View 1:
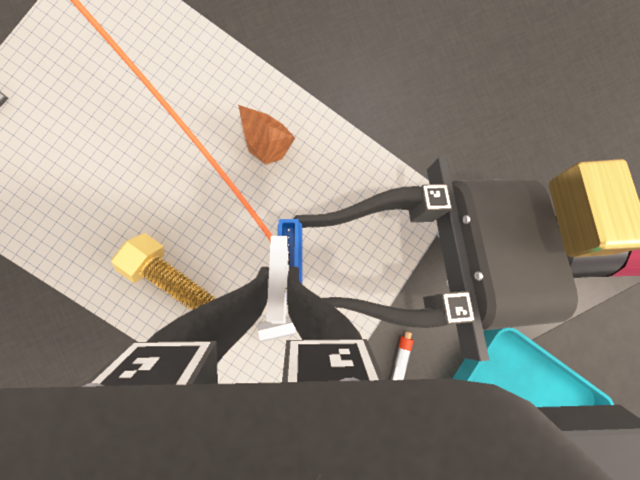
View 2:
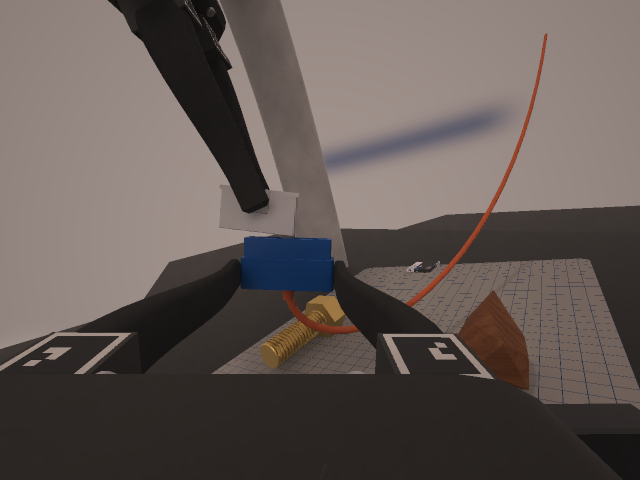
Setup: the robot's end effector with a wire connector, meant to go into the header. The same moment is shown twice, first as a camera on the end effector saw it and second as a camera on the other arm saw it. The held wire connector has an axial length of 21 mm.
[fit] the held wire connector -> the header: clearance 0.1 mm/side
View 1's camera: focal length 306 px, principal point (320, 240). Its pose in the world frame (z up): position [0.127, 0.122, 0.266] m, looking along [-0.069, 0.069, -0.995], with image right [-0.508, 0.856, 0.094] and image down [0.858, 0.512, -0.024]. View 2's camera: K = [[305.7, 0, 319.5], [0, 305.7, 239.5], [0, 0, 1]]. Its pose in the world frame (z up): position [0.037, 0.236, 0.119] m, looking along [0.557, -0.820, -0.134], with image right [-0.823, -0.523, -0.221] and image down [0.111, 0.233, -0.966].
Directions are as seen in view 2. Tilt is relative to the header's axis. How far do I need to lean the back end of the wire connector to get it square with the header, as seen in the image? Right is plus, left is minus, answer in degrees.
-5°

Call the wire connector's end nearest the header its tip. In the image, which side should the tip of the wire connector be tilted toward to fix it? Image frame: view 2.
Right

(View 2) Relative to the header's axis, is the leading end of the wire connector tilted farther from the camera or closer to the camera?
farther

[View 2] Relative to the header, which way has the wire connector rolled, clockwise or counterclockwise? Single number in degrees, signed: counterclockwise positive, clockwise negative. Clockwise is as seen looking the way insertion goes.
-1

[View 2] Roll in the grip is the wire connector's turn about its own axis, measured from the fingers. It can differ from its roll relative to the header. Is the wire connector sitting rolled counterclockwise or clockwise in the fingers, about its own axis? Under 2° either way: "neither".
neither

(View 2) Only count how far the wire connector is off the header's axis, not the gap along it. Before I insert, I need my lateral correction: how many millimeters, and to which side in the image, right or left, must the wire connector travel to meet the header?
15.4 mm, right

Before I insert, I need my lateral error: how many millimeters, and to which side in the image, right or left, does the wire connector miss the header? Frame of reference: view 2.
15.4 mm, left

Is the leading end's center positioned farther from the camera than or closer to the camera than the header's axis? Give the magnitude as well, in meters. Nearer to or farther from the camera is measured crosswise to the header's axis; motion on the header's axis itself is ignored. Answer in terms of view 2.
0.0066 m farther
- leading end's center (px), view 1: (280, 286)
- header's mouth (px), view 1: (288, 255)
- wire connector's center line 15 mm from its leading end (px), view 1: (278, 279)
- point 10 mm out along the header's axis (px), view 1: (286, 251)
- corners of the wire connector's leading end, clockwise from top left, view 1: (275, 251), (288, 251), (285, 323), (271, 323)
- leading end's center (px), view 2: (257, 231)
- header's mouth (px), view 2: (289, 238)
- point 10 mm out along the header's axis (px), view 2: (289, 217)
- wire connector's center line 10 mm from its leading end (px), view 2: (259, 211)
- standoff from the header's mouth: 0.0025 m
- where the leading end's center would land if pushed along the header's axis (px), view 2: (257, 236)
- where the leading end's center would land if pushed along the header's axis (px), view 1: (280, 286)

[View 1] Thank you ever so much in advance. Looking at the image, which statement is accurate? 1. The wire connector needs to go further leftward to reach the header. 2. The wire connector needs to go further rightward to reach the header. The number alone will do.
2

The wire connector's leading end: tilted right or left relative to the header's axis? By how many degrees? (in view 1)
2° left

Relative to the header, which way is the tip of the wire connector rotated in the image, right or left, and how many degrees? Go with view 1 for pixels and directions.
Left, 2 degrees
